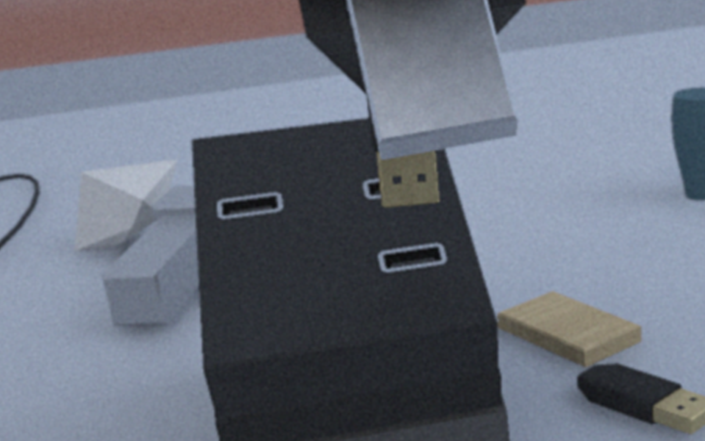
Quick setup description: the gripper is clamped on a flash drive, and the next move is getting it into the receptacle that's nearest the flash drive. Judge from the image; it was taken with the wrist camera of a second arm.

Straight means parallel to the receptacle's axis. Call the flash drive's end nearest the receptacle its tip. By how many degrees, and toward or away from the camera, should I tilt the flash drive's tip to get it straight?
33 degrees, away from the camera.
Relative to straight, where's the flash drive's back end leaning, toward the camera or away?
It's leaning away from the camera.
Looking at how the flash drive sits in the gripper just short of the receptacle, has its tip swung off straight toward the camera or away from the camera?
Its tip has swung 33° toward the camera.
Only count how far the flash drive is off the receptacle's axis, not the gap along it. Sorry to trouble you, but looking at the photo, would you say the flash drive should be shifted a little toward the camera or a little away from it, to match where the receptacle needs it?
toward
